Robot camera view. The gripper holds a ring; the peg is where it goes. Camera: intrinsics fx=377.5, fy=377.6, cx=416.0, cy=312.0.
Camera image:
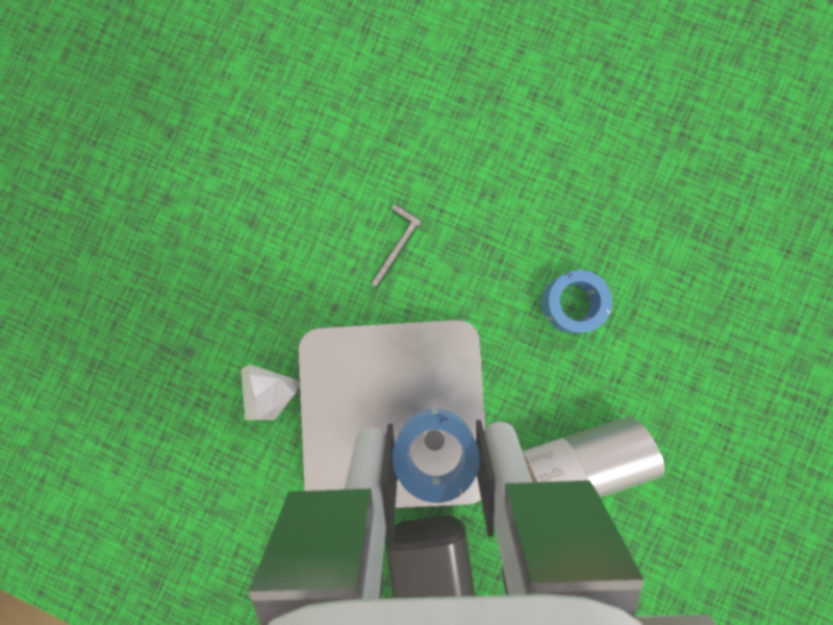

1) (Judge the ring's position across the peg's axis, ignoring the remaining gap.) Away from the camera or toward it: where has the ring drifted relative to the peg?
Away from it
